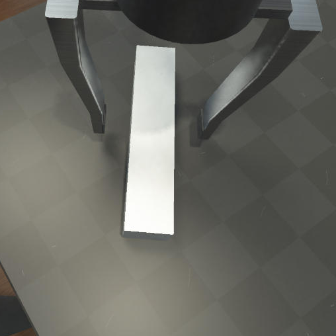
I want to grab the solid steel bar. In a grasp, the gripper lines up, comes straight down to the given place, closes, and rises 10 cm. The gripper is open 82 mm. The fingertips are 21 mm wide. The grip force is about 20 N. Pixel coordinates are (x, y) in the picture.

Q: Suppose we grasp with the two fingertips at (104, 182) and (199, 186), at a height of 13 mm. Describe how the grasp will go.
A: It swings in the fingers, since they grip too far from its center of mass.
